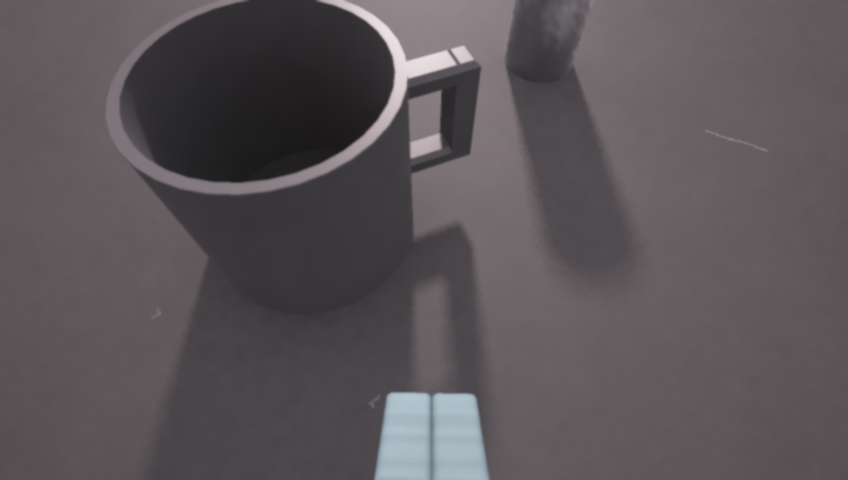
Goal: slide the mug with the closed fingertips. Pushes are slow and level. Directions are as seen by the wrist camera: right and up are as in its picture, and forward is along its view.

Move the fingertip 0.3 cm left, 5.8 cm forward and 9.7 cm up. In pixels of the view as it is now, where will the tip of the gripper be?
[419, 84]

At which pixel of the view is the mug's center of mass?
[313, 171]

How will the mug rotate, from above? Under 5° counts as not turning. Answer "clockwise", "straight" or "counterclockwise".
counterclockwise
